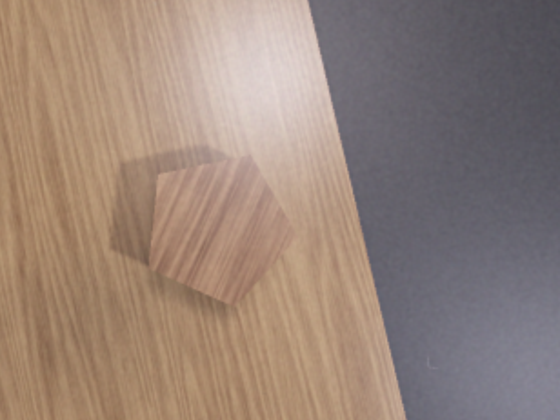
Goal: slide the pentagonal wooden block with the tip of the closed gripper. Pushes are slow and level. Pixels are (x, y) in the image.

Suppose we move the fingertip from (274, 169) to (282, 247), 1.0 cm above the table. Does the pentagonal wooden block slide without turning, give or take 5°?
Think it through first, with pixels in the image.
In the image, it goes mostly down.
The center of mass is at (217, 229).
The push's line passes right of the center of mass.
Pushing down, right of the center of mass, turns it clockwise.
Answer: No
